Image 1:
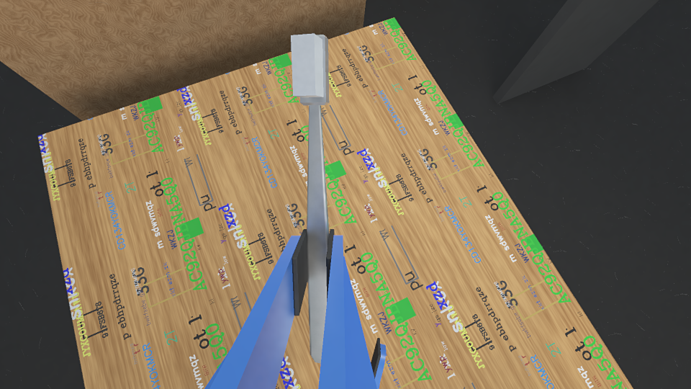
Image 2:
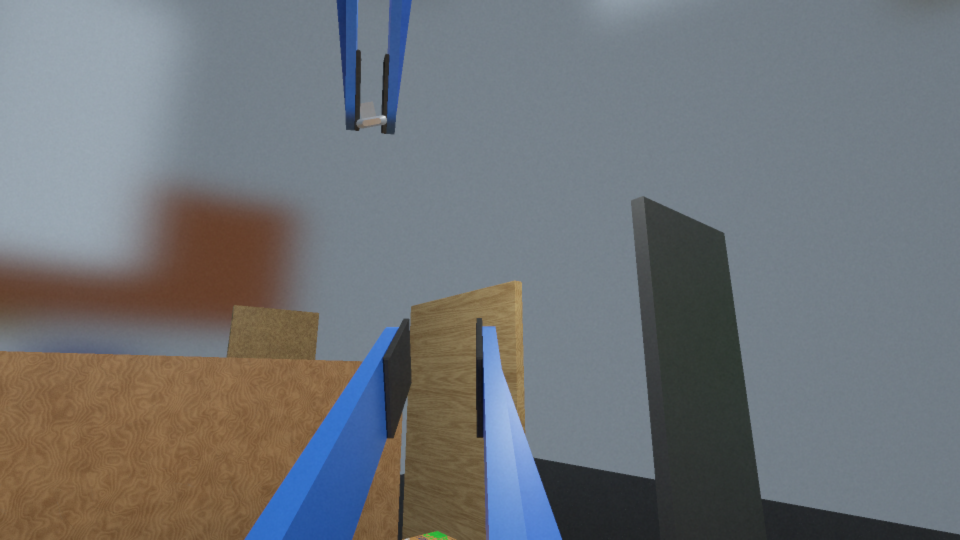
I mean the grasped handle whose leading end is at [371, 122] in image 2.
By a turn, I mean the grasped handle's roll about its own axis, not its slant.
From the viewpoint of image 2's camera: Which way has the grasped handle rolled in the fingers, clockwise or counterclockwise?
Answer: Counterclockwise
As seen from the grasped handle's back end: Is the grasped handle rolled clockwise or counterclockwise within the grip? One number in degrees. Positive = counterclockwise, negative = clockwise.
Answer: -15
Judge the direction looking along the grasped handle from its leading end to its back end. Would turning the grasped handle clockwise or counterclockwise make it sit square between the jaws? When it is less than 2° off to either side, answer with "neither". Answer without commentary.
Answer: Clockwise
